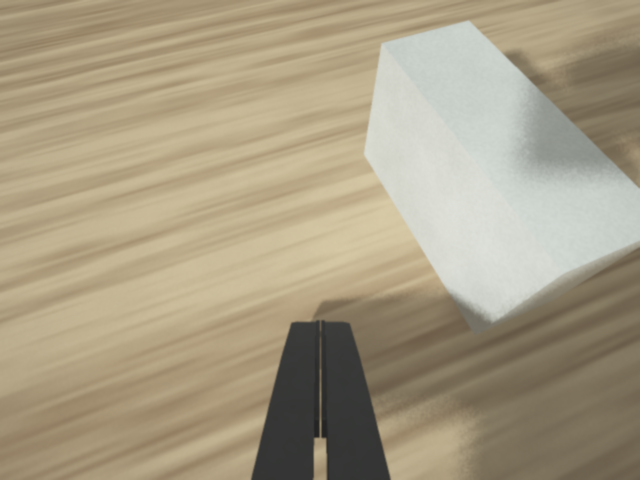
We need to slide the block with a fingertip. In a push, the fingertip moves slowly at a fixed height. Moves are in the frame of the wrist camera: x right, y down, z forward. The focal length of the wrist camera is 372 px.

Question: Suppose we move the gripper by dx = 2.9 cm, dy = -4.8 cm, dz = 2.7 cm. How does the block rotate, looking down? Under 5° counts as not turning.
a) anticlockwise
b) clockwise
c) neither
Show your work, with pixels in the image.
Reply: The push goes from (320, 328) to (405, 167).
In the image, it goes mostly up.
The center of mass is at (471, 178). Projected to the push's height, it's at (452, 211).
The push's line passes left of the center of mass.
Pushing up, left of the center of mass, turns it clockwise.
Answer: b
